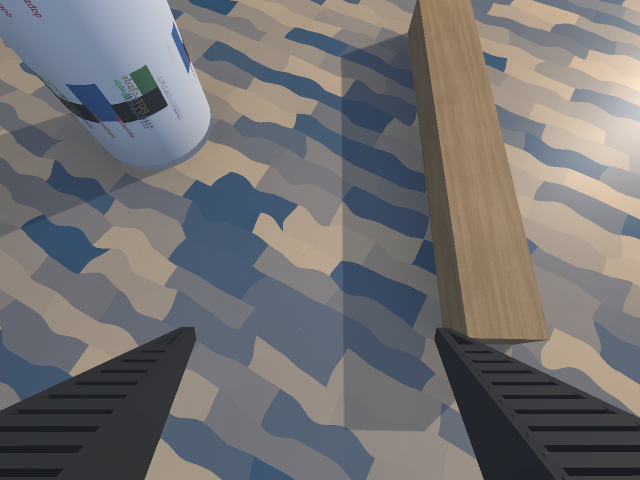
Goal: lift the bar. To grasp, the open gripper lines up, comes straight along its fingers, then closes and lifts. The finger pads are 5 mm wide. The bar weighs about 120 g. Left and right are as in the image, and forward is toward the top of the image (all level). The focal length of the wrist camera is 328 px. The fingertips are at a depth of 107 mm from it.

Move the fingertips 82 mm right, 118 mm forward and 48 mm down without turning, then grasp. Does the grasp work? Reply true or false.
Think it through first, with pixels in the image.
Open fingertips: (389, 136) and (519, 137)
Their height above the table: 7 mm
Way in: clear.
The fingers overlap it by 30 mm from their tips.
Width at the pads: 33 mm
Once gripped, the pads press on it head-on.
Weight: about 120 g
Center of mass: (458, 142)
The pads can hold that.
Answer: true

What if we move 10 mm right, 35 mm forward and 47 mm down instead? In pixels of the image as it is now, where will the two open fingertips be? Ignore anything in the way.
(257, 270) and (414, 270)

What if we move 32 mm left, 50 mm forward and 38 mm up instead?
(55, 125) and (342, 128)

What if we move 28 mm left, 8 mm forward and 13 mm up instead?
(89, 300) and (353, 301)

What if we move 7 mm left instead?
(174, 333) and (415, 333)
